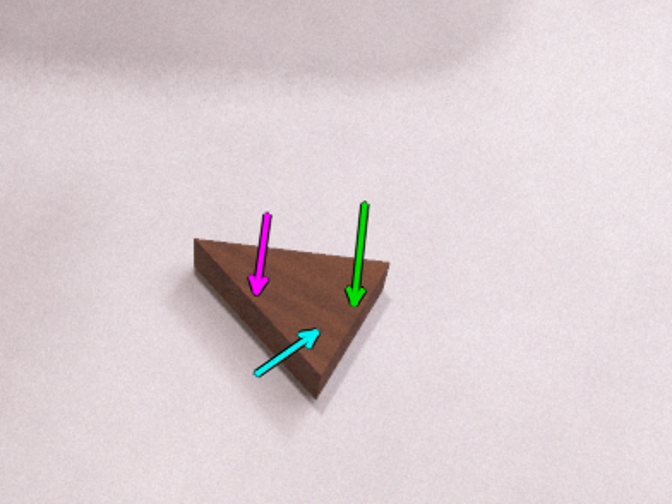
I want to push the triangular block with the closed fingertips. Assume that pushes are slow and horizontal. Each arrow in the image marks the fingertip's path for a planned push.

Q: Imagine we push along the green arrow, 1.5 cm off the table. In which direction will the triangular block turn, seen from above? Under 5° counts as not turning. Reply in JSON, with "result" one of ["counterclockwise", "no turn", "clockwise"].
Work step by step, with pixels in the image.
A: The push goes from [364, 204] to [354, 303].
In the image, it goes mostly down.
The center of mass is at [299, 304].
The push's line passes right of the center of mass.
Pushing down, right of the center of mass, turns it clockwise.
Answer: {"result": "clockwise"}
